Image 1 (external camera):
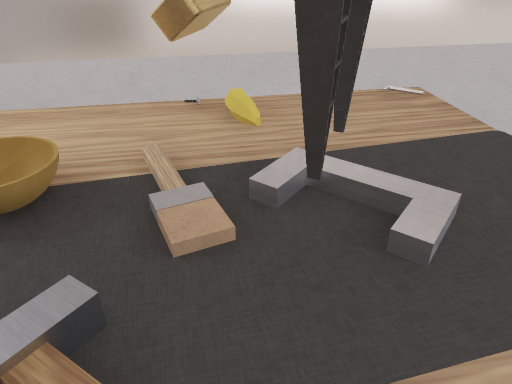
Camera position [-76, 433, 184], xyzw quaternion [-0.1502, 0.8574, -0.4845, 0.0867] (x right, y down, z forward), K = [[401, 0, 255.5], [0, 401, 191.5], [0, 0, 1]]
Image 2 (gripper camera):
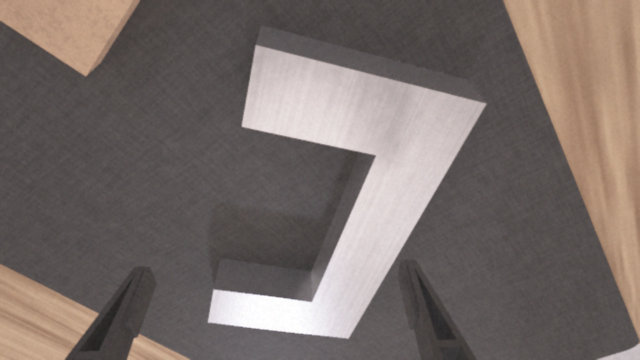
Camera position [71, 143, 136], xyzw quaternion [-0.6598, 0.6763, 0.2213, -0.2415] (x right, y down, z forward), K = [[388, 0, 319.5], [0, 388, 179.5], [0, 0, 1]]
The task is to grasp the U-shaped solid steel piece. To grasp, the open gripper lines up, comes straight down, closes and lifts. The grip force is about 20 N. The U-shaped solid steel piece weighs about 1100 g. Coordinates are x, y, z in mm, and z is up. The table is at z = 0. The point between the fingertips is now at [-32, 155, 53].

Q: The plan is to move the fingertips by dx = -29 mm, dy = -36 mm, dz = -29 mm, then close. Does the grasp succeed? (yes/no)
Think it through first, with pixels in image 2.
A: Open fingertips: [275, 260] and [459, 255]
Their height above the table: 24 mm
Way in: clear.
Between the pads: nothing. They close 5 mm short of it.
Answer: no

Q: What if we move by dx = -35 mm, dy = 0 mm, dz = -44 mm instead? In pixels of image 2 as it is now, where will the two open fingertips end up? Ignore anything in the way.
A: [201, 246] and [371, 242]

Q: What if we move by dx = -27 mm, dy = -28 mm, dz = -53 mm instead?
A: [261, 218] and [428, 214]
